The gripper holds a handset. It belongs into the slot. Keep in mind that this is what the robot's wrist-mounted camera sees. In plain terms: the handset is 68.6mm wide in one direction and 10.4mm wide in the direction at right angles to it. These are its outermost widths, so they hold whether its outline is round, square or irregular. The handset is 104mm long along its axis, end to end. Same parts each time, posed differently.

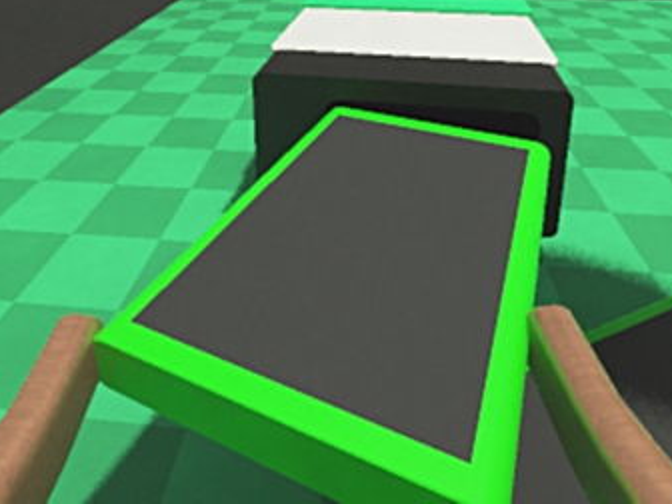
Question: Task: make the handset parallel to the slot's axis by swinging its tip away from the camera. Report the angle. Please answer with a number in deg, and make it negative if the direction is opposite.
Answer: -1

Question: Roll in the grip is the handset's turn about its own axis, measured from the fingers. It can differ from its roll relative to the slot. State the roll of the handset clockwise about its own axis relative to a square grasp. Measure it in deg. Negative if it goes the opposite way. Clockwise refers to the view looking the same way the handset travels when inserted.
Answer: 0

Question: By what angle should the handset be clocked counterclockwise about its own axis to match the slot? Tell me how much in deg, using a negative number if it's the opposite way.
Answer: 0

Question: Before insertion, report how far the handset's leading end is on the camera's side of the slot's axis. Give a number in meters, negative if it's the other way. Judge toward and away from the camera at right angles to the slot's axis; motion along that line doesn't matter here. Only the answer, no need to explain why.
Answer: -0.0001

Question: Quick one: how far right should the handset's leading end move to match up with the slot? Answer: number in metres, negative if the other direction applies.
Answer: -0.0005

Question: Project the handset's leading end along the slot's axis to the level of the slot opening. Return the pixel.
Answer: x=430, y=123

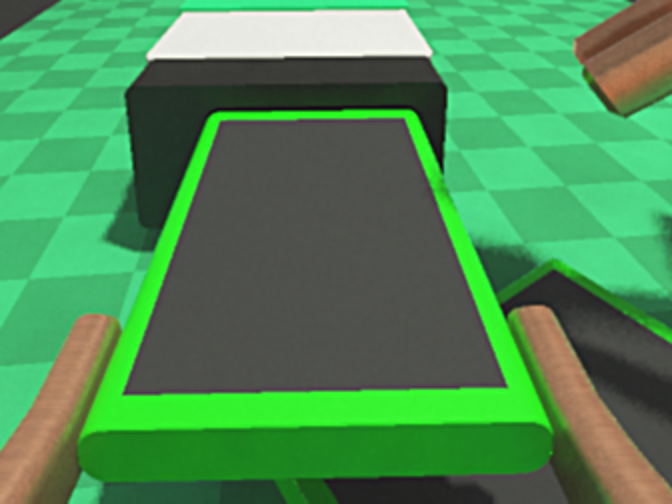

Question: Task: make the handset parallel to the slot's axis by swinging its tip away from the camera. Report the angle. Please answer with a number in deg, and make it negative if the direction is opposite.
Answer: 0

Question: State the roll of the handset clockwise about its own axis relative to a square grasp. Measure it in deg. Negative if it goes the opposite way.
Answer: 0

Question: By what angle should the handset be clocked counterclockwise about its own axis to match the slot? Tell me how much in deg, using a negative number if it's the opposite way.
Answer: 0

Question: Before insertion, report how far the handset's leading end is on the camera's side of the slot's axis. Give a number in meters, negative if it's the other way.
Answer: +0.0001

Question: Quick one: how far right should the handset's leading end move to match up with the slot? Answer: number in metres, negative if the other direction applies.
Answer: +0.0002

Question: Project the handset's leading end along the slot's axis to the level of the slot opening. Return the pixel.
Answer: x=312, y=123

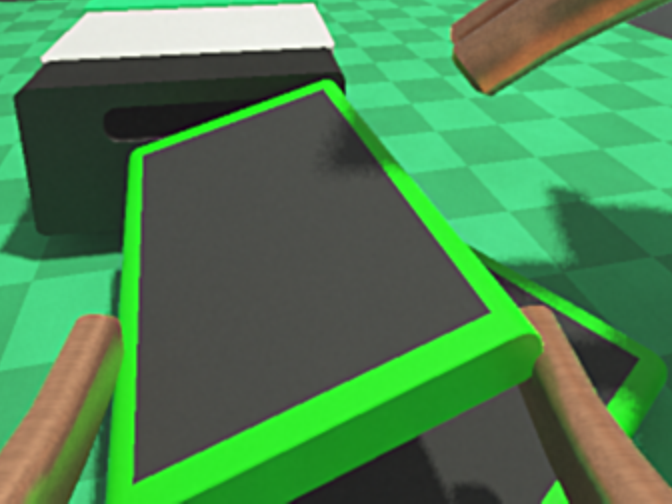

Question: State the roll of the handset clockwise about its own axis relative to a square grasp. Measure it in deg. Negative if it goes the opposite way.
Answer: -14

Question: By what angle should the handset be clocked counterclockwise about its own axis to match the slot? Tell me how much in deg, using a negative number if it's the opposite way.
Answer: -14

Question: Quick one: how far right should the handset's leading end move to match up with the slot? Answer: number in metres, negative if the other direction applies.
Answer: -0.0079

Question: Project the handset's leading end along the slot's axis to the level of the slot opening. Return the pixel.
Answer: x=238, y=117
